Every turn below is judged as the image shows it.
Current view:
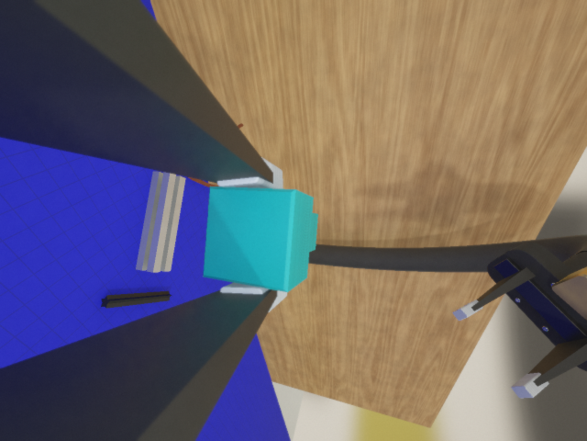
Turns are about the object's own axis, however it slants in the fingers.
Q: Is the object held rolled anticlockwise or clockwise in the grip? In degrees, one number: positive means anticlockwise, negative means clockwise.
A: -7.0
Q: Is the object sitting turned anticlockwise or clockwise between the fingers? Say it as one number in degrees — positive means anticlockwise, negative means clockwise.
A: -7.0
